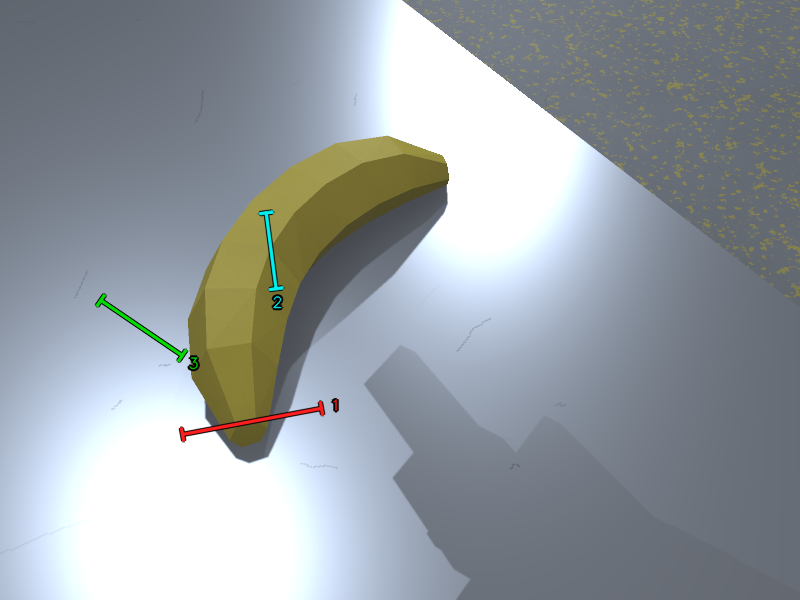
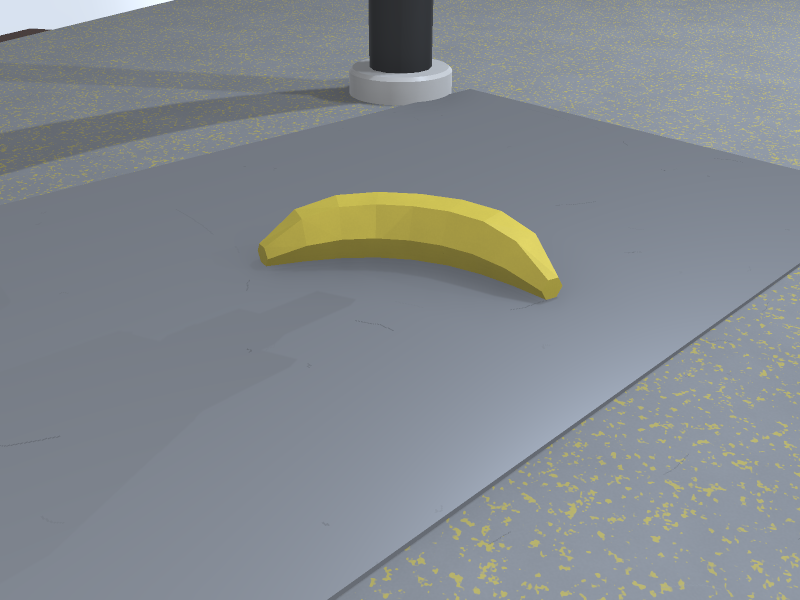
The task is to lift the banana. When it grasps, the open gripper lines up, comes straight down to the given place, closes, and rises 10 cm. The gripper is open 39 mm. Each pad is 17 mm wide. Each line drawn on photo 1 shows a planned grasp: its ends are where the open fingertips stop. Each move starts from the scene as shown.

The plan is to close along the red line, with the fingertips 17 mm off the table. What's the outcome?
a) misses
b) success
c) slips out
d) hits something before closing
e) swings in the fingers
a

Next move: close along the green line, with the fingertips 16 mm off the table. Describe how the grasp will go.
A finger hits the banana on the way in.
